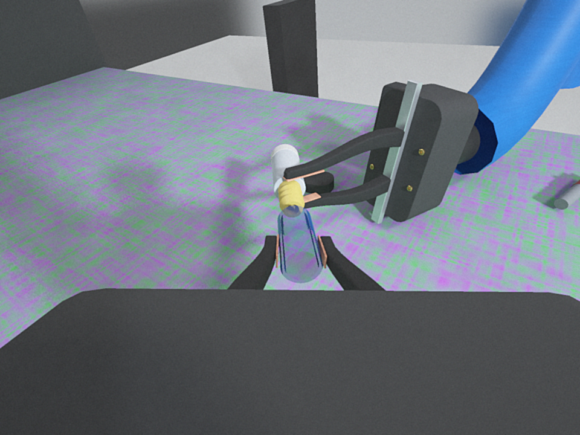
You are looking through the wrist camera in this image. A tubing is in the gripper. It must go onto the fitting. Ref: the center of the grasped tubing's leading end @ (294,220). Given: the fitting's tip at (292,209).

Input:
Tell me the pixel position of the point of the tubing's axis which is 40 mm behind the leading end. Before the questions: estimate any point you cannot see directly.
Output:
(300,256)
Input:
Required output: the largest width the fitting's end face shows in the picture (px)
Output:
20 px
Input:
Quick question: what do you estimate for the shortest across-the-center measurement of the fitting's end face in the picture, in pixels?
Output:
16 px
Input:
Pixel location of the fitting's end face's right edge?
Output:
(302,208)
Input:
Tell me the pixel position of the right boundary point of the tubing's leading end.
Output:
(311,217)
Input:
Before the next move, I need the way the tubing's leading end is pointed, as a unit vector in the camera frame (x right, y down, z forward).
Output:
[-0.06, -0.46, 0.89]
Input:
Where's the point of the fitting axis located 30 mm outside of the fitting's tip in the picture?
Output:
(297,239)
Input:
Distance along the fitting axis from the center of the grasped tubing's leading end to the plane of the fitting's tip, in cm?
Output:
1.2 cm
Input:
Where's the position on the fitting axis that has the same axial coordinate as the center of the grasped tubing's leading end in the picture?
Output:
(294,220)
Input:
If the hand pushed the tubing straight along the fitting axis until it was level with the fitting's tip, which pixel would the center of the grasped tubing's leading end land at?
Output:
(292,209)
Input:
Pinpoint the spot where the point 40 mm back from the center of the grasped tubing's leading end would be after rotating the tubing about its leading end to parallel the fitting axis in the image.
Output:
(301,266)
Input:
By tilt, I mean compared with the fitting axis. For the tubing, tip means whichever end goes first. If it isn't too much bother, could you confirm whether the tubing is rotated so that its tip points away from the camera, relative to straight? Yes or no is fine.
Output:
Yes
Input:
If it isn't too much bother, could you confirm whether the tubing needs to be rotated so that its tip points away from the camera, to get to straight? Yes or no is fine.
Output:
No
